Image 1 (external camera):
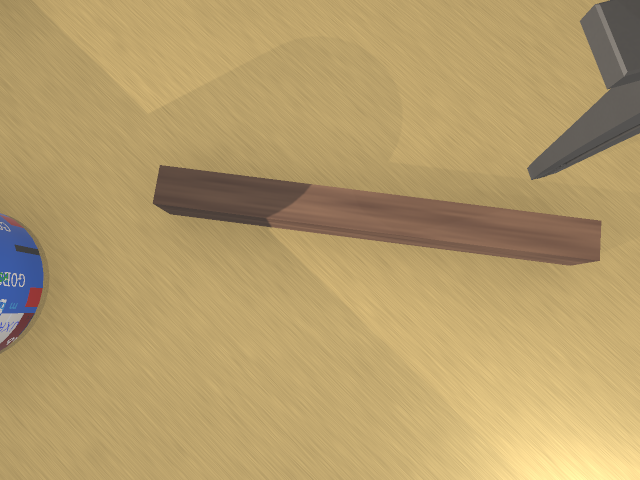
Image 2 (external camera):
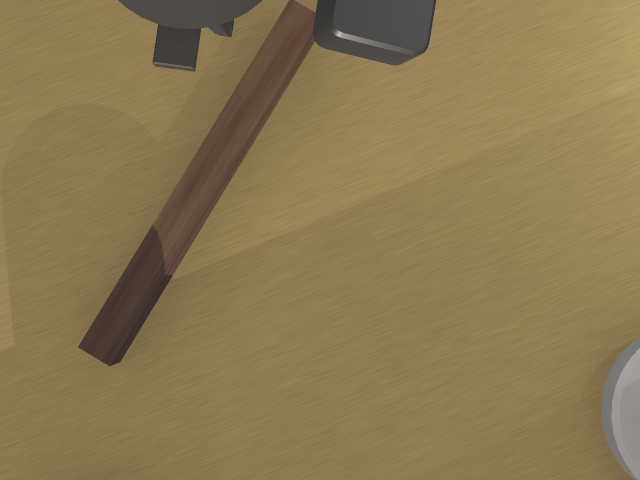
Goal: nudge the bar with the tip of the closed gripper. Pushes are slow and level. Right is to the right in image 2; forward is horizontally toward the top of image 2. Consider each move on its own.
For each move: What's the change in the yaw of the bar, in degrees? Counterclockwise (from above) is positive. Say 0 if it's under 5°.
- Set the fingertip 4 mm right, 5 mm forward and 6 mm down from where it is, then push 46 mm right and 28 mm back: -18
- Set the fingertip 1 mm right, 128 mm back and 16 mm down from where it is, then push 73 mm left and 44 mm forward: -34
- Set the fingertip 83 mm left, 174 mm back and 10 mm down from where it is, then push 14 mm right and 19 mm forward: 0
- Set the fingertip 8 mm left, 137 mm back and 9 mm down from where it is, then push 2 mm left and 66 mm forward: 0
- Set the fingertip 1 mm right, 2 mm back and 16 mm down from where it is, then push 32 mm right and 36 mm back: -17
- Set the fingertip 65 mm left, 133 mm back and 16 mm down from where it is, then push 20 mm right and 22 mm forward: 0
